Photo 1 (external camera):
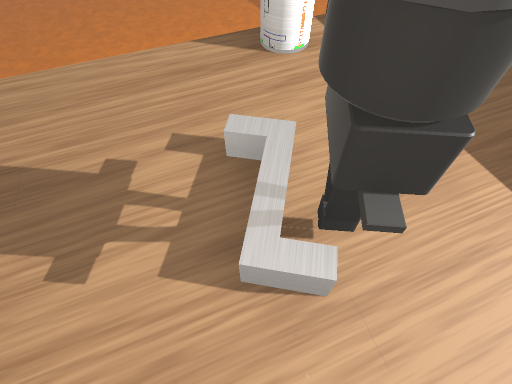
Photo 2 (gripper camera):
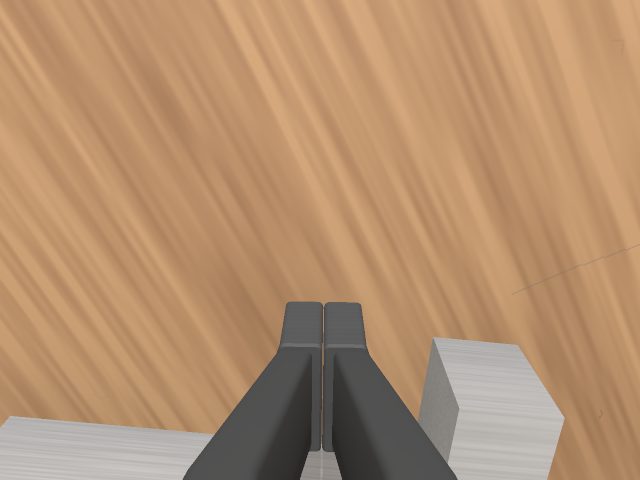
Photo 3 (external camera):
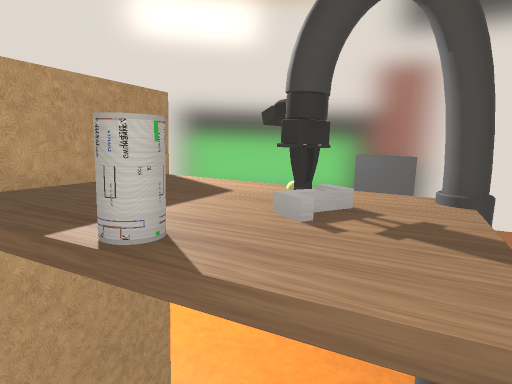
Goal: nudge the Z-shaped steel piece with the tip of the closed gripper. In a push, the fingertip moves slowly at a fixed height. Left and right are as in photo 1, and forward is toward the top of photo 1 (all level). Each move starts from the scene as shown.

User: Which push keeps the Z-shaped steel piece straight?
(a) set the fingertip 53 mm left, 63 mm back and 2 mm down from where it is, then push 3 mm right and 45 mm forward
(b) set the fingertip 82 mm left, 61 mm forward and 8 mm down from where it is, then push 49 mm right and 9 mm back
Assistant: (a)

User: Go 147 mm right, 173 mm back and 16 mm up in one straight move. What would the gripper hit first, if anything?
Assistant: Nothing

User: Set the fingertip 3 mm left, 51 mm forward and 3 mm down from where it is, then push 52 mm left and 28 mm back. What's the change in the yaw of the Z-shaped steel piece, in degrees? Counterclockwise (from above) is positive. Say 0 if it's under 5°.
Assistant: 11

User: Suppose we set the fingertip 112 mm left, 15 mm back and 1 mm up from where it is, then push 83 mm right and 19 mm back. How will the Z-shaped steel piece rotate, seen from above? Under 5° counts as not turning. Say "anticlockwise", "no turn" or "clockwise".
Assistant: anticlockwise

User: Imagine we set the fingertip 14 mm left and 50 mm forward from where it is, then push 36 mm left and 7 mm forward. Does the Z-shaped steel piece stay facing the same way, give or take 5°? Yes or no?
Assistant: No

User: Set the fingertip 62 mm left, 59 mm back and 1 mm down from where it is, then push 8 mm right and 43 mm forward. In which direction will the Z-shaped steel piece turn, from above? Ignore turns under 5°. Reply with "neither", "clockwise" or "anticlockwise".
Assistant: neither
